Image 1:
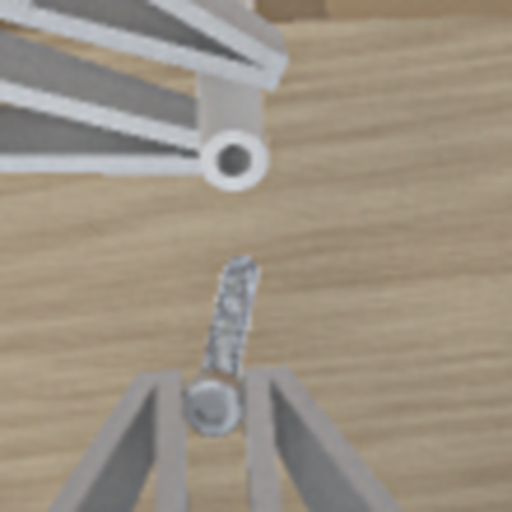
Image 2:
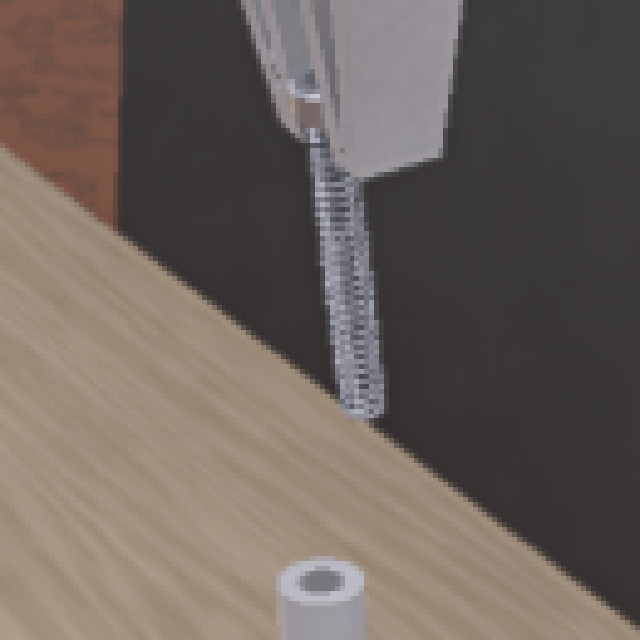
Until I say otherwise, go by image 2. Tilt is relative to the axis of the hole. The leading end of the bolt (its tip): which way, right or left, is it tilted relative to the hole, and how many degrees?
Right, 4°
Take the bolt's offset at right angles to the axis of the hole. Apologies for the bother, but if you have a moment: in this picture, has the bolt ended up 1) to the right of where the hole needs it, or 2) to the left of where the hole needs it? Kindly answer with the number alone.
1
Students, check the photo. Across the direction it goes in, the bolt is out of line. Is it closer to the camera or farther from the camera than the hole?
Farther
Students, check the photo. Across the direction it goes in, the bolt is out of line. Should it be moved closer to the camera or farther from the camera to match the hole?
Closer
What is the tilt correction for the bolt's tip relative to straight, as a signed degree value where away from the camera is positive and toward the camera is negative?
-9°
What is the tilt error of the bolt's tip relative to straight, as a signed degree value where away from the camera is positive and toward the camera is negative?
+9°
